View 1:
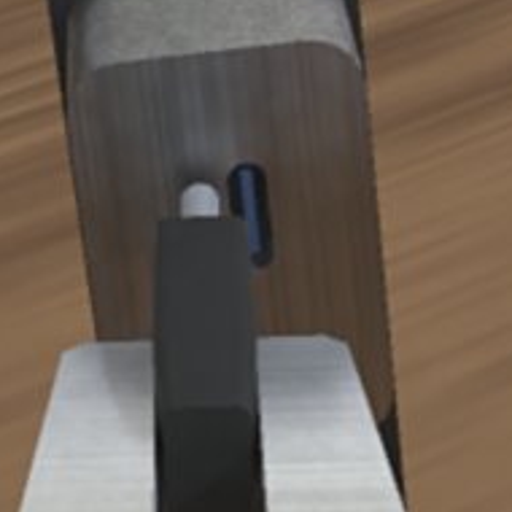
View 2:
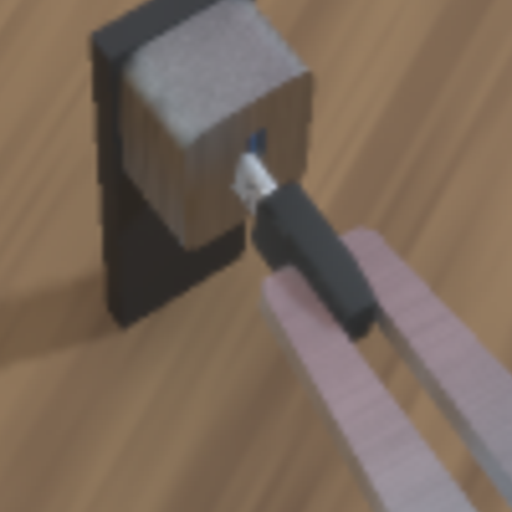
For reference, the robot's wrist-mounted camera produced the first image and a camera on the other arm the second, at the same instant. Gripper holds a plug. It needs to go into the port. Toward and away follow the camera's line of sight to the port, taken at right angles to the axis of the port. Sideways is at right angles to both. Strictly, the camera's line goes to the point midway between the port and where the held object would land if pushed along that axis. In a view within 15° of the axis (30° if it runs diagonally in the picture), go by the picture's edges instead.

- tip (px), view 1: (201, 235)
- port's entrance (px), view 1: (251, 217)
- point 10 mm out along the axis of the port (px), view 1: (262, 293)
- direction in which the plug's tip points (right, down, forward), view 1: [0.00, -0.34, 0.94]
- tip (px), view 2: (242, 170)
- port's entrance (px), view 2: (257, 147)
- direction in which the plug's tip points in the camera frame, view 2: [-0.53, -0.74, 0.41]
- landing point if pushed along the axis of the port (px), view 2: (234, 160)
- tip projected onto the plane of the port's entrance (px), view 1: (199, 222)

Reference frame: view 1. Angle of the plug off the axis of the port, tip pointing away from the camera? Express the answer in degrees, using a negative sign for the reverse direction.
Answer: -1

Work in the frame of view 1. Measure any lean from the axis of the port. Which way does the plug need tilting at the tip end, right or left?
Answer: Left

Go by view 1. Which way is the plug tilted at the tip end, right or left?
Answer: Right

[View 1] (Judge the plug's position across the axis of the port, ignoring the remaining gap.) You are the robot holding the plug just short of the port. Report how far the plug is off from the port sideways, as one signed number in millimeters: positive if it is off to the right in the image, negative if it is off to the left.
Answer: -4 mm

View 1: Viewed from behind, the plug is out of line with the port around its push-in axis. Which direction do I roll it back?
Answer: Counterclockwise

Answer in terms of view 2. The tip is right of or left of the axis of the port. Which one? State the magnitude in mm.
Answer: 3 mm left

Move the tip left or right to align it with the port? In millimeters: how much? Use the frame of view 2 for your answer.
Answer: 3 mm right
